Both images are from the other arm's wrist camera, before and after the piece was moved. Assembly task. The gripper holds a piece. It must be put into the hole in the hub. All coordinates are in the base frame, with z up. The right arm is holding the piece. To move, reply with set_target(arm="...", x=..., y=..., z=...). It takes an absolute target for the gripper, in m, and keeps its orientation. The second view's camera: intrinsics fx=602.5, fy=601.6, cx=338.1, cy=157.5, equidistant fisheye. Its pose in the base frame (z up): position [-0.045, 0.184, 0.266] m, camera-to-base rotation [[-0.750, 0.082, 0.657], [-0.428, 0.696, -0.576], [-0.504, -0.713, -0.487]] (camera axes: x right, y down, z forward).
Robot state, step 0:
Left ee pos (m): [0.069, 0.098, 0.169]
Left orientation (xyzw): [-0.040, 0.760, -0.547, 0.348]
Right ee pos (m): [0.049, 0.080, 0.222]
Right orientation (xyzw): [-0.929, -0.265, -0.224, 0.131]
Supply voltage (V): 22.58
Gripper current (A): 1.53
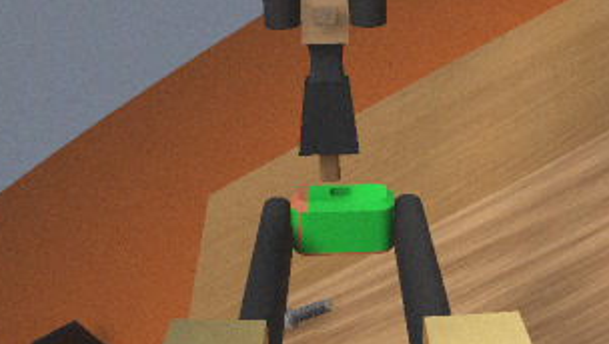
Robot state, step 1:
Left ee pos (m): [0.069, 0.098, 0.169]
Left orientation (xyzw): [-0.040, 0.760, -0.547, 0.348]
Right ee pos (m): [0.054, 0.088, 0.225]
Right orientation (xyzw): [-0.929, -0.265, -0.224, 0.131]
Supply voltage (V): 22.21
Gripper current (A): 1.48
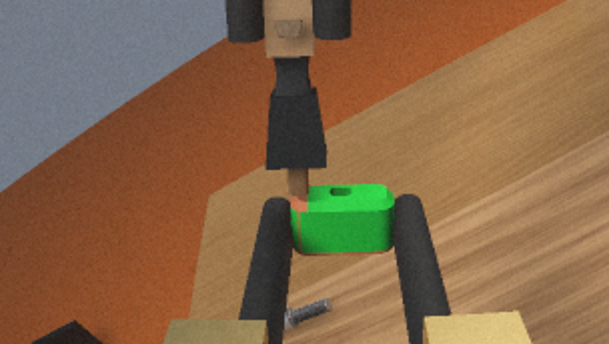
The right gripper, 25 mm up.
set_target(arm="right", x=0.054, y=0.088, z=0.250)

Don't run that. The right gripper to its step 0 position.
set_target(arm="right", x=0.049, y=0.080, z=0.222)
